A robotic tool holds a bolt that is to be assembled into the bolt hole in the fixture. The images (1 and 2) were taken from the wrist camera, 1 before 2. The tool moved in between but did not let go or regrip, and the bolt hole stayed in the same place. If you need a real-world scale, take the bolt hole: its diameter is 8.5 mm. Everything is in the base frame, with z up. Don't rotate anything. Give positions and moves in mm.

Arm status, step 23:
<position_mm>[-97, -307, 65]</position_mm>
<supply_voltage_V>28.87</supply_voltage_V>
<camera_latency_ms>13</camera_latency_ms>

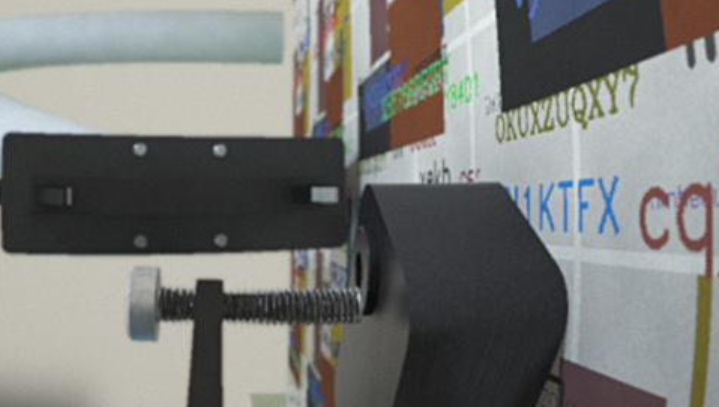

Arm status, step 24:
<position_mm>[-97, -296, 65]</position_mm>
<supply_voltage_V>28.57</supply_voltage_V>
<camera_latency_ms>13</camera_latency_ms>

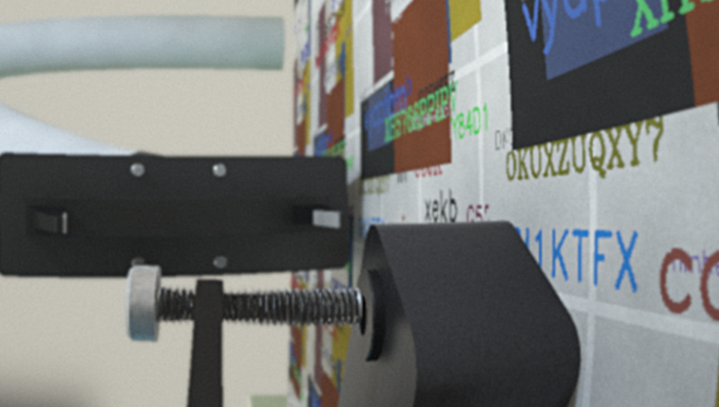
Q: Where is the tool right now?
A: [-97, -296, 65]
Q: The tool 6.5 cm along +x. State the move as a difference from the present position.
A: [65, 0, 0]
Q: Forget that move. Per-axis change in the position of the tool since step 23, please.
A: [0, 11, 0]
